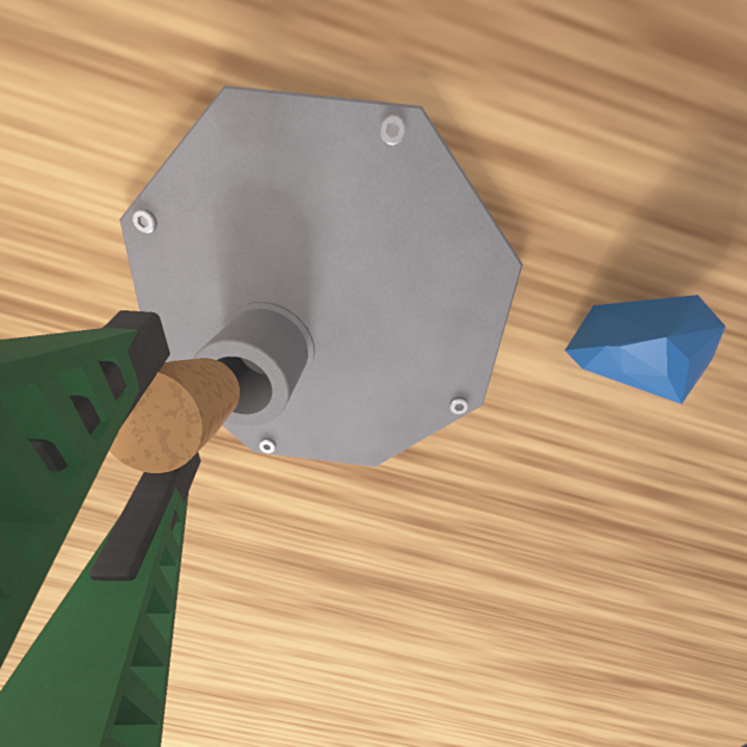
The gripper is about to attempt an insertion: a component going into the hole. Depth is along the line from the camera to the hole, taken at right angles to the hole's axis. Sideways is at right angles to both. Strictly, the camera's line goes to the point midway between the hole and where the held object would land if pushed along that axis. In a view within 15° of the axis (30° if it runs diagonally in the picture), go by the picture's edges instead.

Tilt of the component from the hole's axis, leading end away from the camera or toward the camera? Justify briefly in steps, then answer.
Leading end at (207, 389)
20 mm back along its center line: (160, 416)
If it were straight, that would be at (162, 442)
The difference has a component of 17.7 px toward the camera
At about 3.69 px/mm, that's 17.7 / 3.69 = 4.8 mm
Its tail end leans asin(4.8 / 20) = 14° that way, so its leading end points away from the camera
Answer: Away
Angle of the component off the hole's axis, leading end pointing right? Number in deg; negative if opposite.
9
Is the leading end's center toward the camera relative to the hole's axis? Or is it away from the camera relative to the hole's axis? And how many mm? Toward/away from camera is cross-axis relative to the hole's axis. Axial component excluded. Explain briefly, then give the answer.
Leading end at (207, 389), hole at (238, 386)
Gap along the axis ≈ 12.9 mm
Pushed straight in, it lands at (228, 365)
Its miss has a component of 11.8 px toward the camera
Scale that way ≈ 2.93 px/mm
Offset = 11.8 / 2.93 = 4.0 mm
Answer: Toward, 4.0 mm
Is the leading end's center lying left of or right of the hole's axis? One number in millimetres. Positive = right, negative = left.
-5.6
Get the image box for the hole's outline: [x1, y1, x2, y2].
[205, 356, 272, 414]
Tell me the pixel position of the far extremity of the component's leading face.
(188, 412)
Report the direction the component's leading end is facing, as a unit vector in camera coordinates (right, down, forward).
[0.03, -0.21, 0.98]
